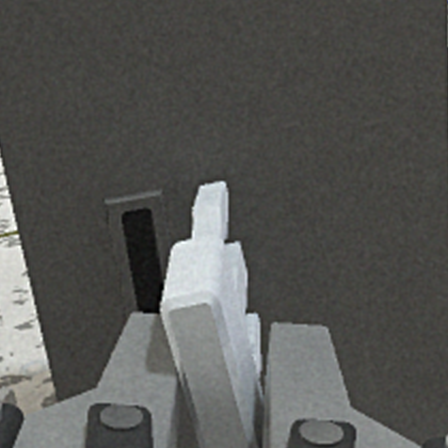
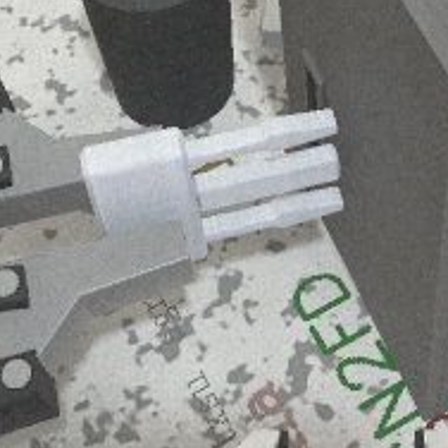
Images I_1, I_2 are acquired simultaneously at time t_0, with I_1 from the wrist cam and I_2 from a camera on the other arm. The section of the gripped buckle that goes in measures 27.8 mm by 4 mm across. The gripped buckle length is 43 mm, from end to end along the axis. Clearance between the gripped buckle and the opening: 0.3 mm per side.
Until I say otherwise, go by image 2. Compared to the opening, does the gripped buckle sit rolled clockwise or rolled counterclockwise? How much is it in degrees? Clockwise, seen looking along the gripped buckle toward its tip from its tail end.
counterclockwise, 6°
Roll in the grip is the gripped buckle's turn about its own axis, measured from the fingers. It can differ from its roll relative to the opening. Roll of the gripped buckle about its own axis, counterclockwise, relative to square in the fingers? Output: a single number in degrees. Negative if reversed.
17
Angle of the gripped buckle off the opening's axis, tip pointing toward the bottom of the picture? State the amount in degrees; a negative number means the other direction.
8
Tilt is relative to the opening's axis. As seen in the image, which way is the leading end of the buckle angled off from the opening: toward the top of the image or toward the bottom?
bottom
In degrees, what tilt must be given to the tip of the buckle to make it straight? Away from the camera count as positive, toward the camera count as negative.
+6°
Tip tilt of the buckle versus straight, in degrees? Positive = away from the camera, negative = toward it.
-6°
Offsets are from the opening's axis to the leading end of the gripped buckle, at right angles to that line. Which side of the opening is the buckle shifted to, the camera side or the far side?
The camera side, 10.2 mm.
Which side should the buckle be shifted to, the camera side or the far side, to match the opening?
The far side, 10.2 mm.
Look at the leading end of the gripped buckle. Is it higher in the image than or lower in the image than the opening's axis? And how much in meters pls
lower, 0.0090 m
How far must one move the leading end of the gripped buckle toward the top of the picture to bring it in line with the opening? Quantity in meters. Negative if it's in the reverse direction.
0.0090
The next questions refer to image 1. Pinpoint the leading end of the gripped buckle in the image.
(230, 259)
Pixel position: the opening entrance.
(150, 295)
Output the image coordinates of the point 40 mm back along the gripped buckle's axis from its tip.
(219, 399)
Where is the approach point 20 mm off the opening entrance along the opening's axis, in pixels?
(161, 356)
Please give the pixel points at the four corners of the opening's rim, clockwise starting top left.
(120, 212), (151, 207), (178, 371), (149, 376)
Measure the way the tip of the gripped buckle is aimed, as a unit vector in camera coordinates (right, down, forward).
[0.10, -0.52, 0.85]
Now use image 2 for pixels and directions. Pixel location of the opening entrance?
(312, 118)
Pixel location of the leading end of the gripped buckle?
(337, 160)
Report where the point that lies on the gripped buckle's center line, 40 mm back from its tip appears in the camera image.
(116, 212)
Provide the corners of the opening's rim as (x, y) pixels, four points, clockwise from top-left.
(305, 63), (315, 82), (320, 168), (310, 150)
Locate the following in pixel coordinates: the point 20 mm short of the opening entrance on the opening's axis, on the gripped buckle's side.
(213, 156)
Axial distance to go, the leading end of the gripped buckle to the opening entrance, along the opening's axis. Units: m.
0.0006 m
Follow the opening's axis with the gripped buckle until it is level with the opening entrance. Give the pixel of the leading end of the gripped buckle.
(340, 159)
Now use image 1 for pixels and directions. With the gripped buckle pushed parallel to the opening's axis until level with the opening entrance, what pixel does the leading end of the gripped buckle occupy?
(230, 257)
